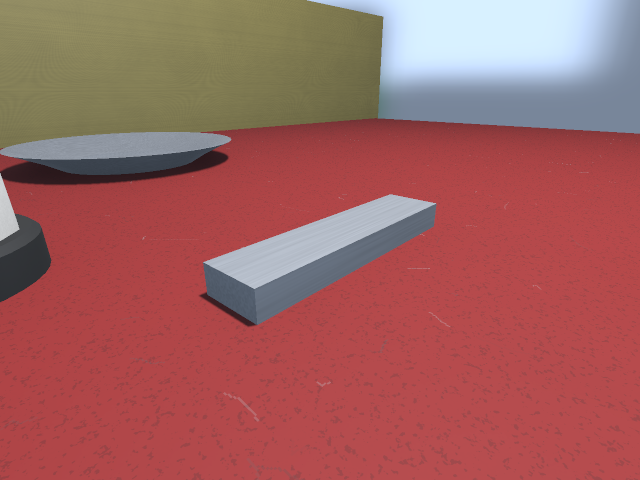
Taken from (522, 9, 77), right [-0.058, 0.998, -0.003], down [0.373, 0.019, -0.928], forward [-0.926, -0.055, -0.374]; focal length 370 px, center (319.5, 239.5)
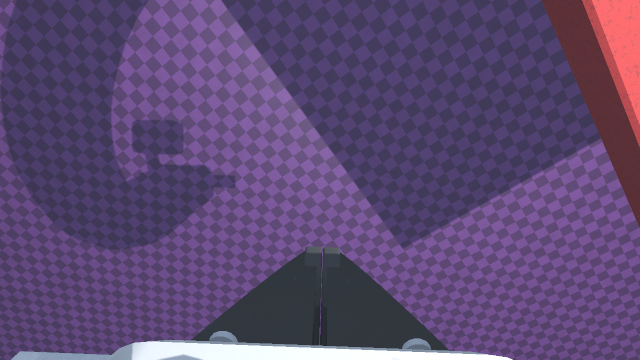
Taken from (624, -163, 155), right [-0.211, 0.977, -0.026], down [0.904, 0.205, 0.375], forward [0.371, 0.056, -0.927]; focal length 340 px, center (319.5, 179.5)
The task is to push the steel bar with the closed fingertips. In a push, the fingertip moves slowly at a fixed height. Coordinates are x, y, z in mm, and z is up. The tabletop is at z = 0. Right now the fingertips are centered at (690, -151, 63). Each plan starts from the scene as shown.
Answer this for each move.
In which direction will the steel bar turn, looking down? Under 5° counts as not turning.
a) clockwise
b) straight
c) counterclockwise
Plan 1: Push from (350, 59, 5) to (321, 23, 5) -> c
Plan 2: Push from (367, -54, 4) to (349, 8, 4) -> c
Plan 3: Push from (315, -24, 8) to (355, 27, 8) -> a
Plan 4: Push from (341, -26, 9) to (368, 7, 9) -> c
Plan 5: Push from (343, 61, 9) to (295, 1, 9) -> c
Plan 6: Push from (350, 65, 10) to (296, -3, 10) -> c
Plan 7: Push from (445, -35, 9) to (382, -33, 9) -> a
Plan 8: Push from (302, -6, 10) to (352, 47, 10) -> a
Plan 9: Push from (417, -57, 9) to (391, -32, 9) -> b
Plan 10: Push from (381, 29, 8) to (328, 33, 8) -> c
